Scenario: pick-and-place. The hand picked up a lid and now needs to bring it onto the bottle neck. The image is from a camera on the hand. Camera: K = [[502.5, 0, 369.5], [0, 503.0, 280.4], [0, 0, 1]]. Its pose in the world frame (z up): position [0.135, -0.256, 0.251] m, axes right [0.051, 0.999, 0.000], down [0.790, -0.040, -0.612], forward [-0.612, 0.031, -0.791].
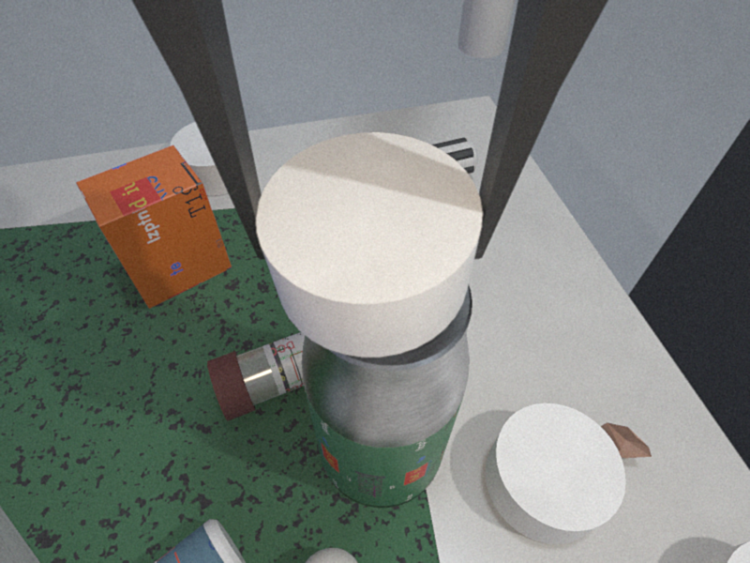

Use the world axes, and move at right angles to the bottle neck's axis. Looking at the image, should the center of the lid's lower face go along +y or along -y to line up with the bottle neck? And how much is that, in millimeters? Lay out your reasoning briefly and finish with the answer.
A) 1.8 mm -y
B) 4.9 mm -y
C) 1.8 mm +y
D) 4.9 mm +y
Move right ≈ 5.0 mm, along [0.08, 1.00, 0.00]
Move farther from the camera ≈ -1.0 mm, along [-1.00, 0.08, 0.00]
y: 5.0 × 1.0 + -1.0 × 0.08 = 4.9 mm
Final answer: D
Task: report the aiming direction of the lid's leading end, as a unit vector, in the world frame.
[-0.07, 0.04, -1.00]
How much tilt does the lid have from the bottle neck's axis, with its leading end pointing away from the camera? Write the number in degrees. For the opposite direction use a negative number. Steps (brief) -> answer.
If it were straight, the lid would be seen about 39° from end-on
It's seen about 35° from end-on
Its rear end leans 39 - 35 = 4° closer to the camera, so its leading end points farther from the camera
Final answer: 4
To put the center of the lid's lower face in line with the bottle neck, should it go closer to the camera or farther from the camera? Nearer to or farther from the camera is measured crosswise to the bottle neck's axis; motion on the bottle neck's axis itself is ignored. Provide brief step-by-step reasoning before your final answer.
Leading end at [372, 270], bottle neck at [388, 293]
Gap along the axis ≈ 9.7 mm
Pushed straight on, it lands at [372, 290]
Its miss has a component of 2.7 px farther from the camera
Scale that way ≈ 2.63 px/mm
Offset = 2.7 / 2.63 = 1.0 mm
Final answer: closer
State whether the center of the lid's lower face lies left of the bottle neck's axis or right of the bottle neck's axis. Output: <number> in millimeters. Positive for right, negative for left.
-5.0
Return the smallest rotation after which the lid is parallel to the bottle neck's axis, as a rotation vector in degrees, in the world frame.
[-2, -4, 0]
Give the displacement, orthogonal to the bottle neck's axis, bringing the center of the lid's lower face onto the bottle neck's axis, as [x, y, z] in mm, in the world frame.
[1.4, 4.9, 0.0]
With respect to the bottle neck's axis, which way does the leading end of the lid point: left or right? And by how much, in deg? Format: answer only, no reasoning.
2 deg right
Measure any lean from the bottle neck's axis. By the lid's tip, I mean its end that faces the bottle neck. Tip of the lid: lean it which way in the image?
Left
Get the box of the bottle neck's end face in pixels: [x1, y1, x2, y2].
[308, 234, 469, 365]
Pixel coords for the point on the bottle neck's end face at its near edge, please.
[387, 365]
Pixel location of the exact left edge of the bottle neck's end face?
[308, 291]
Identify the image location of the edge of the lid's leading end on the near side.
[369, 357]
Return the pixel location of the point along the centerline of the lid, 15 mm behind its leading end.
[370, 238]
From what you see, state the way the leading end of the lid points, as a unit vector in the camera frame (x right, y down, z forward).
[0.04, 0.55, 0.83]
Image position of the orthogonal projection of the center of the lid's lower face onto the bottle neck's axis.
[389, 273]
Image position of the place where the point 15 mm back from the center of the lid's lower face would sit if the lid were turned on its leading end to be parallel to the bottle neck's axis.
[372, 235]
